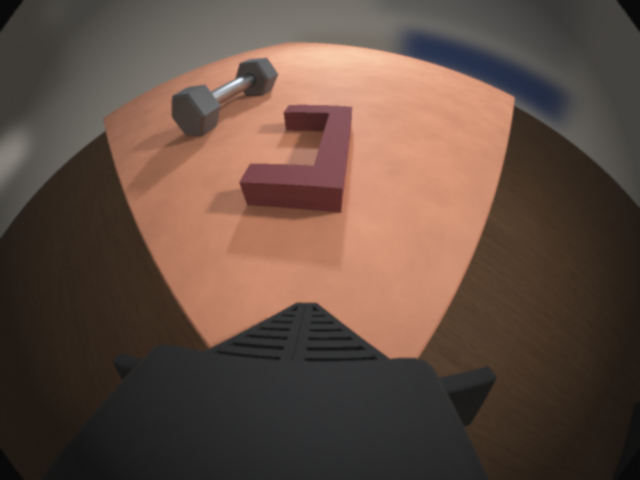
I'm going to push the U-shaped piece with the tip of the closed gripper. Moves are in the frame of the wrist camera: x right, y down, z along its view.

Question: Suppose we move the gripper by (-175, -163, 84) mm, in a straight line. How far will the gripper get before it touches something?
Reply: All the way
